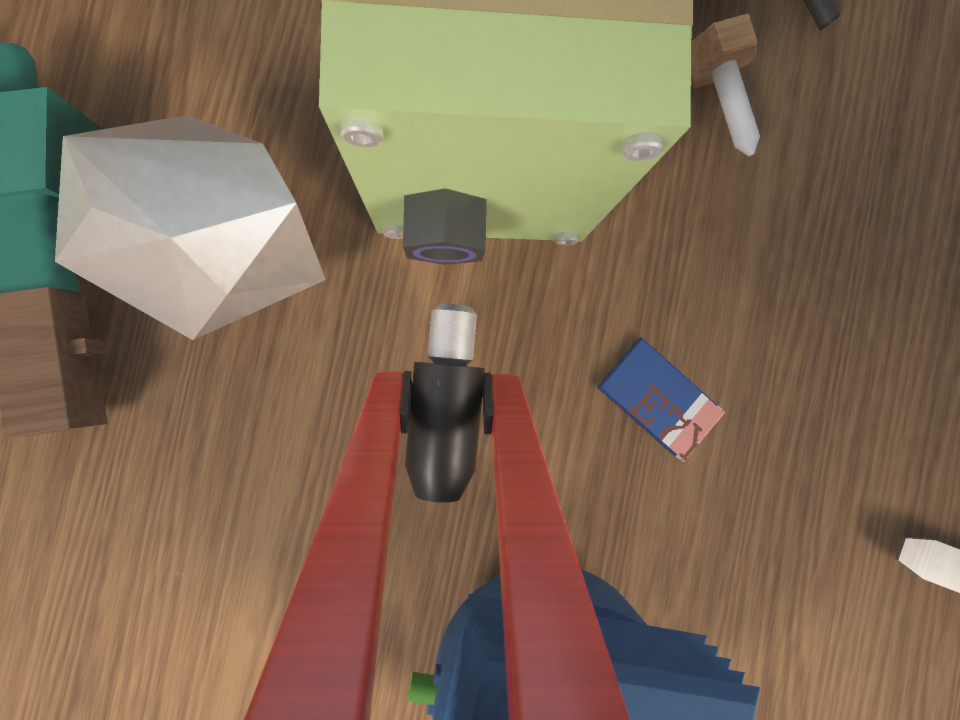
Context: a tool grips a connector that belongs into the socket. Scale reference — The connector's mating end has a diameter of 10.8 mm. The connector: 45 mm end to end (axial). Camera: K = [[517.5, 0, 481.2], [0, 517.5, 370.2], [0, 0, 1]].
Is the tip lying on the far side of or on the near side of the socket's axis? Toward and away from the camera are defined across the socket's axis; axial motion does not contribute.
Far side
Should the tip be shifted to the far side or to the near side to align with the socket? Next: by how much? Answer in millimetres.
Near side, 3.4 mm
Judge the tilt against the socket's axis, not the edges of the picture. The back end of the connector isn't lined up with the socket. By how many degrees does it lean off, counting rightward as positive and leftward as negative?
-4°
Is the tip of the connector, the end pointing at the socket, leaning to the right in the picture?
Yes
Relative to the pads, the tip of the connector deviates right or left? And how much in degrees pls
Right, 4 degrees
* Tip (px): [455, 305]
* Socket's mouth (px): [444, 254]
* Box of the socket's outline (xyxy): [420, 248, 468, 260]
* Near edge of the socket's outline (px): [444, 248]
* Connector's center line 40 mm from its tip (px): [439, 473]
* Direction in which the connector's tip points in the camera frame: [0.09, -1.00, -0.02]
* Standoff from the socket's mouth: 11.3 mm
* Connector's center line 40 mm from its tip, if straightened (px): [451, 475]
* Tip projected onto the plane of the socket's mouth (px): [456, 258]
